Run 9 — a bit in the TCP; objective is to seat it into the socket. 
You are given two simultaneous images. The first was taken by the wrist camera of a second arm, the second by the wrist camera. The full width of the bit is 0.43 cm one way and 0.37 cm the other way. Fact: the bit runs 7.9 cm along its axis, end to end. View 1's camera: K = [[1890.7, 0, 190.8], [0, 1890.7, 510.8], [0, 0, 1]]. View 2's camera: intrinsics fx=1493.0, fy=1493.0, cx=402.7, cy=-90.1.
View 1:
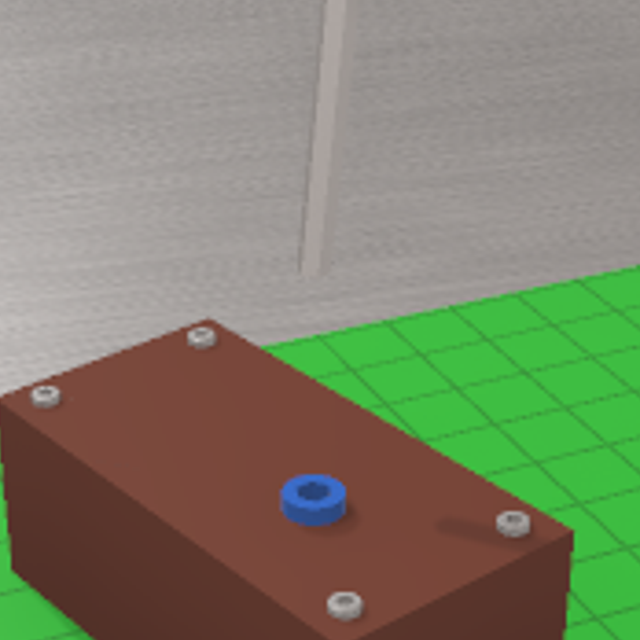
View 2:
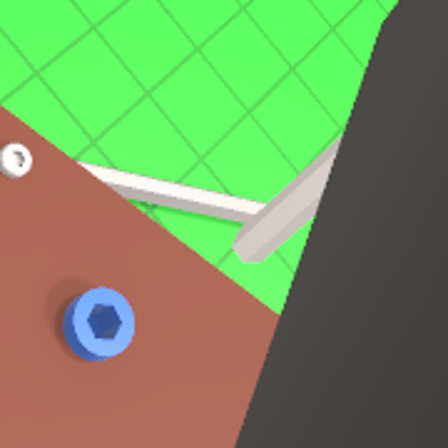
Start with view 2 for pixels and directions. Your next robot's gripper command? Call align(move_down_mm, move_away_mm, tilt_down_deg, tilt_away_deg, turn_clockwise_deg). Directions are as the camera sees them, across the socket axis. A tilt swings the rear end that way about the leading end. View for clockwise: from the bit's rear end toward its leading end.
align(0.2, -0.1, 9, 4, 4)
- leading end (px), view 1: (313, 271)
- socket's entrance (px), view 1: (313, 491)
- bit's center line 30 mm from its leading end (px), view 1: (335, 46)
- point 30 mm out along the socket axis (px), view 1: (314, 284)
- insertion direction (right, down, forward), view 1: [0.03, 0.84, 0.54]
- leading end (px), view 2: (248, 247)
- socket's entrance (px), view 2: (104, 321)
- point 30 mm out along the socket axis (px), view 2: (238, 254)
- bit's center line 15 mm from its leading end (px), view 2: (312, 190)
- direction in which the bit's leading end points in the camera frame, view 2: [-0.51, 0.54, 0.67]
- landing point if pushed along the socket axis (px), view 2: (104, 320)
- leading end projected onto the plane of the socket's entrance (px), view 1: (313, 492)
